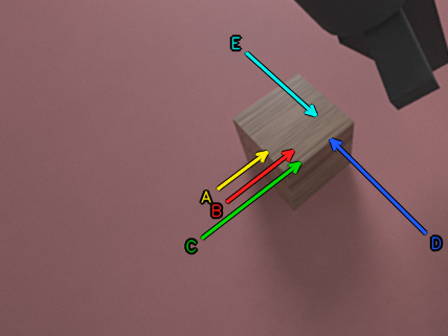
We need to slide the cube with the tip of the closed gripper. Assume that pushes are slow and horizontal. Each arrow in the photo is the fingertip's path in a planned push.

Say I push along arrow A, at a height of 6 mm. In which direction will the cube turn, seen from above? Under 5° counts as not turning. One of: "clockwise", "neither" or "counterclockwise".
clockwise
